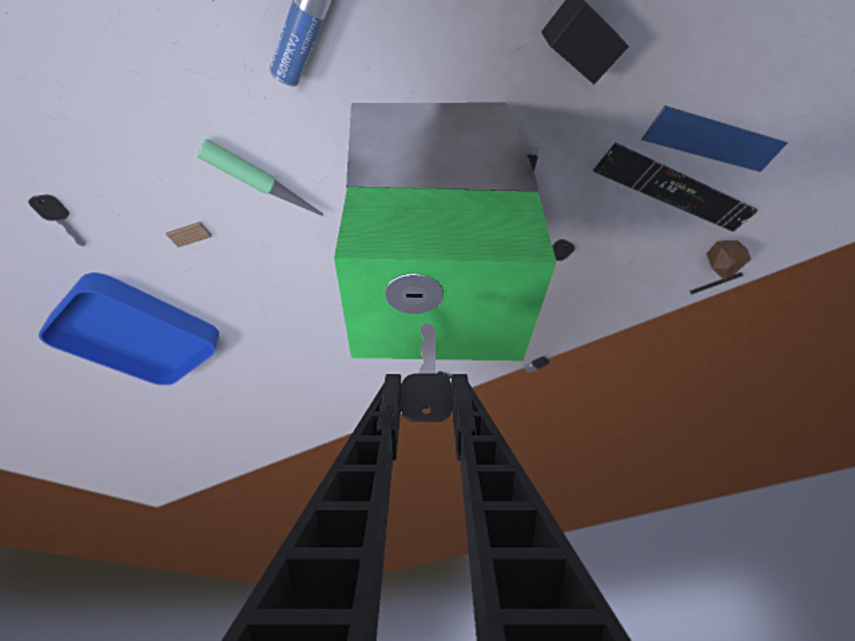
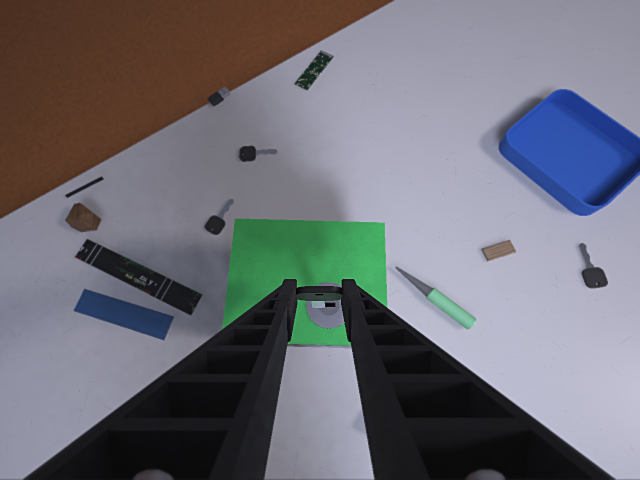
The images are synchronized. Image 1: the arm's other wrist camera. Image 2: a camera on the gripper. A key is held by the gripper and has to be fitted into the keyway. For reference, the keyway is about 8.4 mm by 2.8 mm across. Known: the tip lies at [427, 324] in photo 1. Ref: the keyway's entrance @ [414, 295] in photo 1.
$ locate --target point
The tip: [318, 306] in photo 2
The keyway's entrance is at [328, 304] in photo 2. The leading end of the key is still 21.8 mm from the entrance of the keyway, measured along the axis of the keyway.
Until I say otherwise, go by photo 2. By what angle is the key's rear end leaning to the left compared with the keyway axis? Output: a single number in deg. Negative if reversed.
0

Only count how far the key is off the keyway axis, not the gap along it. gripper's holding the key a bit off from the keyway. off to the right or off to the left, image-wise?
to the left

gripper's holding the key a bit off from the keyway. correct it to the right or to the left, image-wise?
to the right

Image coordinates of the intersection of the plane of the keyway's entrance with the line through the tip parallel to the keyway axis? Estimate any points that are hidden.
[318, 310]

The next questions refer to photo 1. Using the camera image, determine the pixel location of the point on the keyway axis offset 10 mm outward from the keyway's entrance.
[413, 310]

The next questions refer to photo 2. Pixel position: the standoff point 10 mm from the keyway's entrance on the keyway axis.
[329, 302]

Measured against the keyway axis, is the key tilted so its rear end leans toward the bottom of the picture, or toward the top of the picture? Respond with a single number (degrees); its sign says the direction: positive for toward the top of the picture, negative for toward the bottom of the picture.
+1

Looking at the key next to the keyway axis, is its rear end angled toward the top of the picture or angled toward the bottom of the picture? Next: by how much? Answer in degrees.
1° up

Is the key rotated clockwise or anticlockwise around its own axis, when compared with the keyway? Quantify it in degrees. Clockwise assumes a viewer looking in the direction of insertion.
2° anticlockwise

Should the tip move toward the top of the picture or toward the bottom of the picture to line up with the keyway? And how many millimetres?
3.7 mm up

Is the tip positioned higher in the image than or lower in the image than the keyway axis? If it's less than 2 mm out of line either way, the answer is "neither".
lower

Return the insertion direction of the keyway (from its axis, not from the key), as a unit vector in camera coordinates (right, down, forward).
[0.00, 0.31, 0.95]

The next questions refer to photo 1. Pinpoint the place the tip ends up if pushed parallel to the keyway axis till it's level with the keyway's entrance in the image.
[427, 290]

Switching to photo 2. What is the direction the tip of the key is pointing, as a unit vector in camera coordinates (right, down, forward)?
[-0.01, 0.33, 0.94]

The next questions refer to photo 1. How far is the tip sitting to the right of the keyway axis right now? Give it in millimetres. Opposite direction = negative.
+6.4

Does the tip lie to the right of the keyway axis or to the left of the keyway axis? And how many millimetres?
6.4 mm right
